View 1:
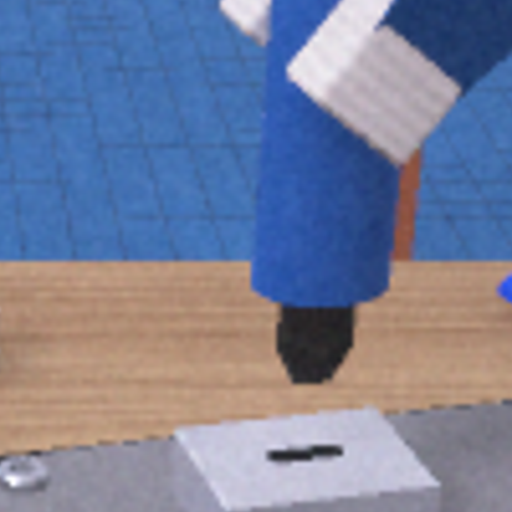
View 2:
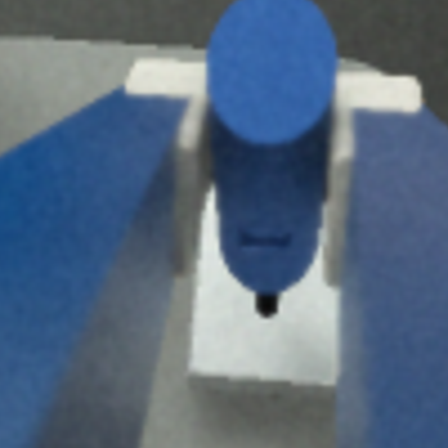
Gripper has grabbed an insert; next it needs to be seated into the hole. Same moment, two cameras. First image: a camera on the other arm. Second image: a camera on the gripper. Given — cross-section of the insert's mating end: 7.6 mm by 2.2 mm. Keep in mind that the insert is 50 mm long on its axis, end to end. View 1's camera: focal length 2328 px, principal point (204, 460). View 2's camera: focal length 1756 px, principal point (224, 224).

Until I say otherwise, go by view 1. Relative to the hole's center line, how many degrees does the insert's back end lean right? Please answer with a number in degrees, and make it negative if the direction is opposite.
0
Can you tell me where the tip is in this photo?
(311, 380)
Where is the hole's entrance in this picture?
(305, 453)
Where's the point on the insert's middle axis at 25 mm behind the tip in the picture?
(333, 131)
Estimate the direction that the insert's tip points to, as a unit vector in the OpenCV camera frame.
[-0.06, 0.87, 0.48]
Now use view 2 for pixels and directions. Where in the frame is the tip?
(269, 261)
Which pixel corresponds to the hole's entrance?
(268, 283)
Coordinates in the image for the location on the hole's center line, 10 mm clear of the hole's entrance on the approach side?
(269, 255)
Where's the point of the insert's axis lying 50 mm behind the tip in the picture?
(271, 66)
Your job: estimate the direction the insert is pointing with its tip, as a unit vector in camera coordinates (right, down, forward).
[0.02, 0.32, 0.95]
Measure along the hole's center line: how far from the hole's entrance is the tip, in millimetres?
8 mm
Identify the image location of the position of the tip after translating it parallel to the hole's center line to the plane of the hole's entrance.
(268, 283)
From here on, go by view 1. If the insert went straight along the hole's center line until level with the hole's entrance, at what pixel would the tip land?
(305, 453)
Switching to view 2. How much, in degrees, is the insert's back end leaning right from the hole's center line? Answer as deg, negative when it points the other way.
0
